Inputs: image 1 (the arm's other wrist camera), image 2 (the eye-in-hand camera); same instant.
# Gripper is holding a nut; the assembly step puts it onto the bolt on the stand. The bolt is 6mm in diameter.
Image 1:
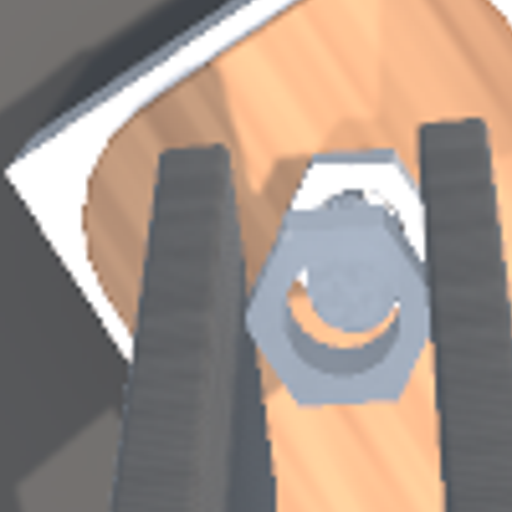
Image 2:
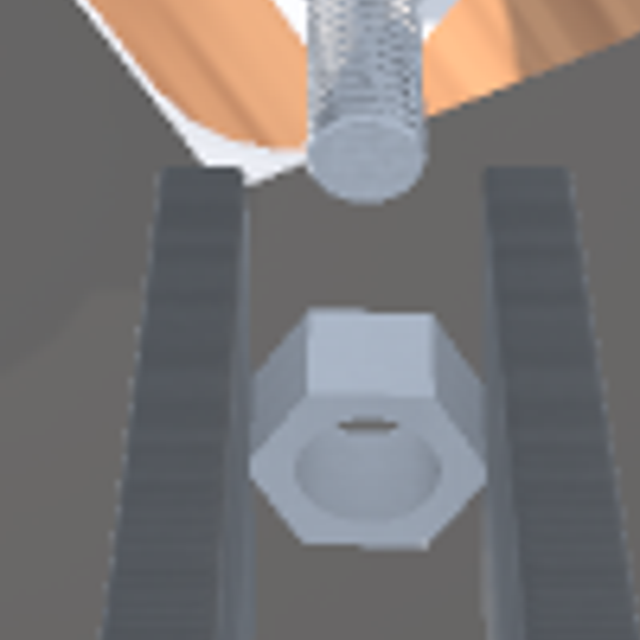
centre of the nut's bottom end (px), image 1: [343, 289]
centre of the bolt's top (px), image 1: [352, 286]
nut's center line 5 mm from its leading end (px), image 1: [341, 315]
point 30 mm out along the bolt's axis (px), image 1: [339, 442]
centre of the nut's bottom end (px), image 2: [367, 382]
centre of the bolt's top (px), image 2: [365, 162]
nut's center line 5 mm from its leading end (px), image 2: [367, 469]
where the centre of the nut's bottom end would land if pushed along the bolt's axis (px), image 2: [365, 201]
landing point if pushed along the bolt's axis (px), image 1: [348, 242]
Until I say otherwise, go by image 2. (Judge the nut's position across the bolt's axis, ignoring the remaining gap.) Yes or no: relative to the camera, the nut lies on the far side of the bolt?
Yes
